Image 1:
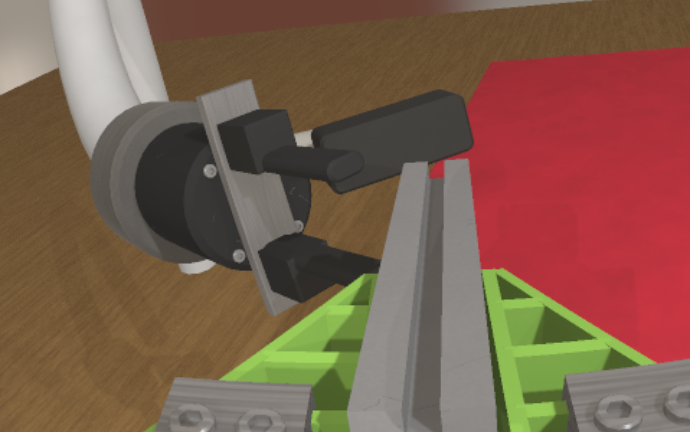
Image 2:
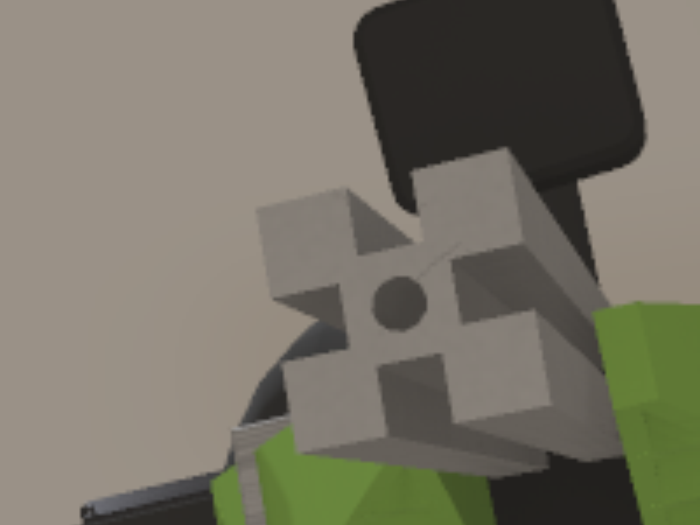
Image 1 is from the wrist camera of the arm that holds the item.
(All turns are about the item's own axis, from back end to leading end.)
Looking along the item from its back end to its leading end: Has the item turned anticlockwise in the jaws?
yes
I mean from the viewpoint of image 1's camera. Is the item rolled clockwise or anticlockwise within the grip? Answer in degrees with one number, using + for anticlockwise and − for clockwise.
3
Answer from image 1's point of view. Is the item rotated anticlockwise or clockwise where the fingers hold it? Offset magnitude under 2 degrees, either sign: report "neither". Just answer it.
anticlockwise
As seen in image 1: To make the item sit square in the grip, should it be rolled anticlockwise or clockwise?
clockwise
